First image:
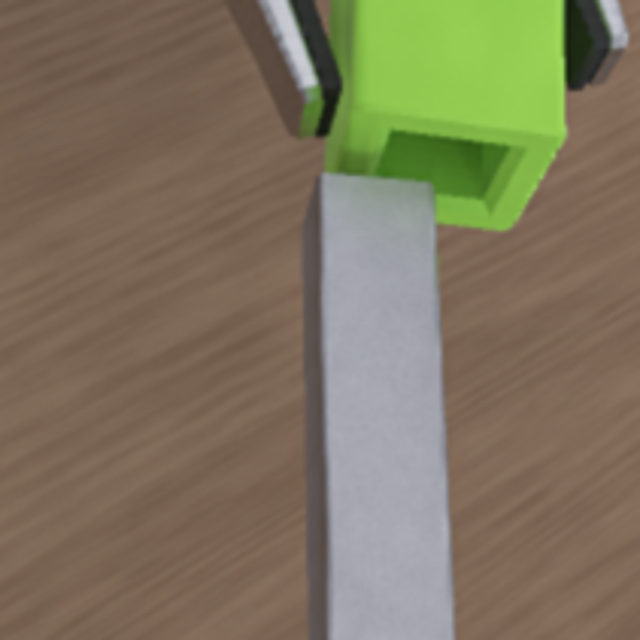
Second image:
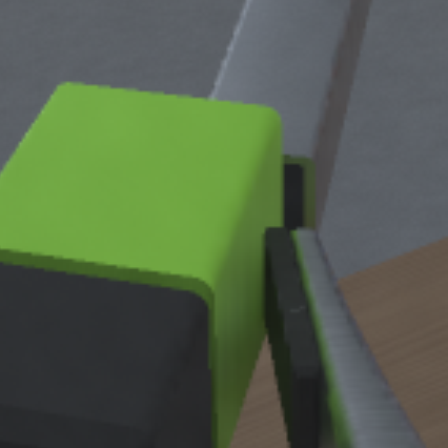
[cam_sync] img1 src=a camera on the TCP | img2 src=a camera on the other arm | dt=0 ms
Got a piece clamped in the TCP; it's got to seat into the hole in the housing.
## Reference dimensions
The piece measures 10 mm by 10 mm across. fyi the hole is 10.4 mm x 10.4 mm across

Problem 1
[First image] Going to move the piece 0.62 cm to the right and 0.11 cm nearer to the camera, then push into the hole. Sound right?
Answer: No. Tilt the piece's rear end 3° to the left, pivoting on its tip. Then make that move, and guide it straight in.

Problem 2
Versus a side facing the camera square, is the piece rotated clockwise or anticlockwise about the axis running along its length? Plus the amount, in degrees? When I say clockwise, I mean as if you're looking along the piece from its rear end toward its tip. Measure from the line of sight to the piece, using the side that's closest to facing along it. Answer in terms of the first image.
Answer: 11° clockwise
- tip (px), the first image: (366, 207)
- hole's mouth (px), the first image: (439, 174)
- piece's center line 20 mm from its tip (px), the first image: (373, 424)
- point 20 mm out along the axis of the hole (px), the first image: (437, 391)
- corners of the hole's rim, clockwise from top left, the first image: (391, 136), (513, 152), (482, 210), (369, 196)
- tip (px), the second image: (252, 203)
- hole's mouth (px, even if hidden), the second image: (170, 189)
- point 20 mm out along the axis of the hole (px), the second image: (230, 63)
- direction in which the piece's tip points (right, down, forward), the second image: [-0.21, 0.45, -0.87]
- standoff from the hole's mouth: 0.27 cm
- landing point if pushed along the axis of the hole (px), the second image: (244, 223)
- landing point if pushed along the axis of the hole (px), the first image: (367, 179)
